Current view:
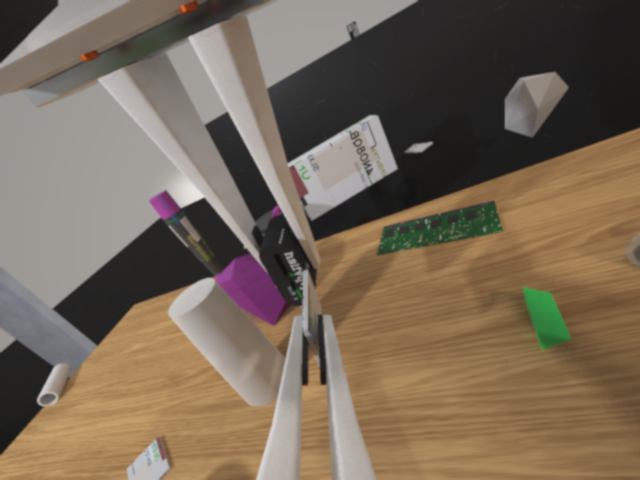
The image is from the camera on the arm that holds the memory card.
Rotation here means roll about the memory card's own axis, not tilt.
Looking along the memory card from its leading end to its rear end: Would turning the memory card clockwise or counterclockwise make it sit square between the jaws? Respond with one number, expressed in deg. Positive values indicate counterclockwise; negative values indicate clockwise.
15
